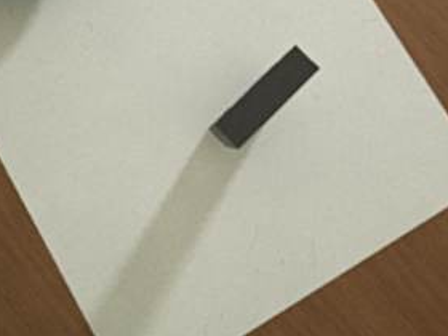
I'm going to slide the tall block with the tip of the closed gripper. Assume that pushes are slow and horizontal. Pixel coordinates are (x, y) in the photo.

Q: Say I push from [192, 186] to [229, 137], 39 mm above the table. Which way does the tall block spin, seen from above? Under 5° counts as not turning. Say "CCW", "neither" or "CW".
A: neither
